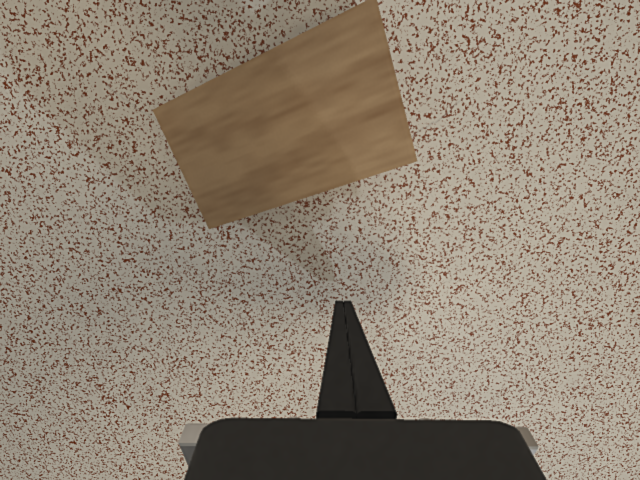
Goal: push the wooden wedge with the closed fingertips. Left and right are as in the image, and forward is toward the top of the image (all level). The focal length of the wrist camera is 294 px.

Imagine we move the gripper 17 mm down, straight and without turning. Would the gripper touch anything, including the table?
Yes

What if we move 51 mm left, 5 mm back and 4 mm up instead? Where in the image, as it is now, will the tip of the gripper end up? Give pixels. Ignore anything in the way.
(234, 318)
